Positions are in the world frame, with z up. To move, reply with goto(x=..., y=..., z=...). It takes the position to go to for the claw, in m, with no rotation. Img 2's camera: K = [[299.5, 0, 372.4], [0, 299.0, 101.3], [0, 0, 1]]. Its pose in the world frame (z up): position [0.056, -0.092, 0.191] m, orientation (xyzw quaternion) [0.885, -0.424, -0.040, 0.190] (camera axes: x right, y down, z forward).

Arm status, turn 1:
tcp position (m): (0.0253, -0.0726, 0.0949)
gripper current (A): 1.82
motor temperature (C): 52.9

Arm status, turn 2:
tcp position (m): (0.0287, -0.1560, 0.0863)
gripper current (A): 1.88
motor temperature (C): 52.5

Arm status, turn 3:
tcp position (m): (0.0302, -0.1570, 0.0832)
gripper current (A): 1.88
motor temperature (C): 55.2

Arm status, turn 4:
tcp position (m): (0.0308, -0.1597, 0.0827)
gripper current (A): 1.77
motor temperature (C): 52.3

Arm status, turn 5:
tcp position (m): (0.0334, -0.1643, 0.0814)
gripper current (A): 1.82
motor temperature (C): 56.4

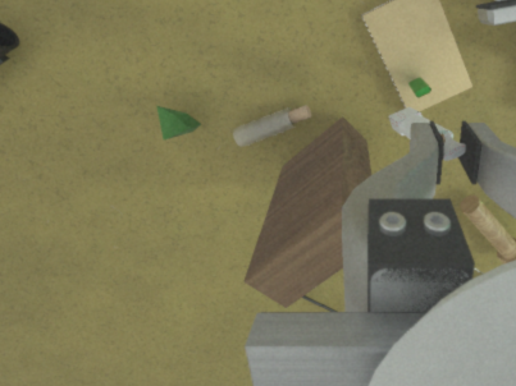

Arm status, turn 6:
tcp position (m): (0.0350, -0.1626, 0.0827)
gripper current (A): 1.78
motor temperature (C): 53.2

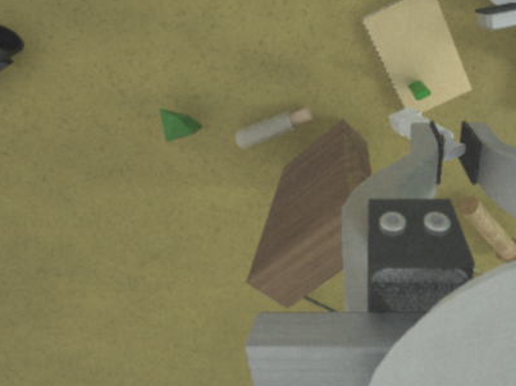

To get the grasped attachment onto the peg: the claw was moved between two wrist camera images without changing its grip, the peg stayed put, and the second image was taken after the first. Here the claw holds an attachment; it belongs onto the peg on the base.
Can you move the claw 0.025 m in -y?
goto(x=0.0350, y=-0.1876, z=0.0827)
